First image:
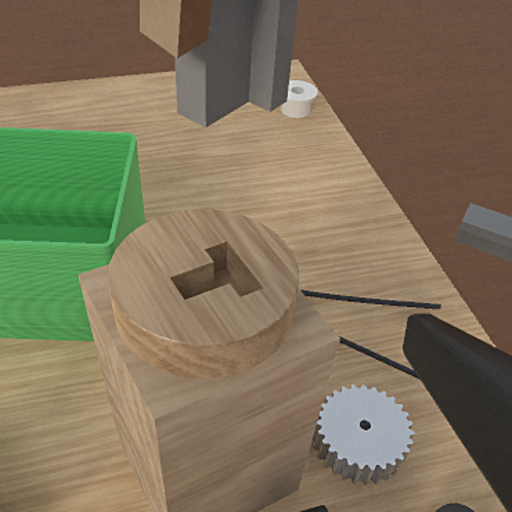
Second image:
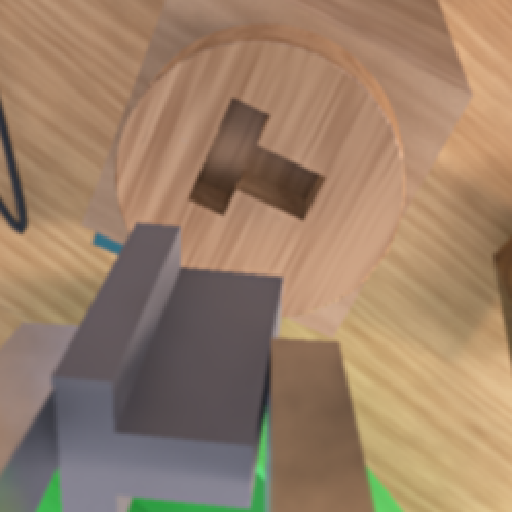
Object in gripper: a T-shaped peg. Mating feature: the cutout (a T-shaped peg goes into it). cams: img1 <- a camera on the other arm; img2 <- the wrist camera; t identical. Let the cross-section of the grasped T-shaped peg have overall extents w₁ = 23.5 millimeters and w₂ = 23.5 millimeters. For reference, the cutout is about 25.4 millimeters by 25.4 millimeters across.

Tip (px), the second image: (209, 296)
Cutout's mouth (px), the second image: (262, 174)
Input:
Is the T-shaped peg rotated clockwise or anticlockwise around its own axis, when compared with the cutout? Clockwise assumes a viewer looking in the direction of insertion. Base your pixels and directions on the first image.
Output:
Anticlockwise
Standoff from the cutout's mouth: 61.4 mm
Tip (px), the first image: (222, 102)
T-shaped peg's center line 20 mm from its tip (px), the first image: (224, 20)
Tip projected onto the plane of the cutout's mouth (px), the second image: (250, 168)
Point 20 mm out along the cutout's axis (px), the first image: (211, 230)
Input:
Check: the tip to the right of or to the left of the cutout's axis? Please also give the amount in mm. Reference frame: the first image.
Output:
Right, 2.6 mm
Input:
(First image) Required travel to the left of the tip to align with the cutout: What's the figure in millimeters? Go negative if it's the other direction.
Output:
+2.6
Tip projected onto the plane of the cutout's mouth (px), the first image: (219, 273)
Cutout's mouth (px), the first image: (211, 276)
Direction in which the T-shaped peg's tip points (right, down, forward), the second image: [0.08, -0.51, 0.85]
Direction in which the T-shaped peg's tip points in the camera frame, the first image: [-0.04, 0.63, 0.77]
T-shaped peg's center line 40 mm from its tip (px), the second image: (163, 440)
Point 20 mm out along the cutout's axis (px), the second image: (252, 208)
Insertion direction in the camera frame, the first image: [-0.04, 0.63, 0.77]
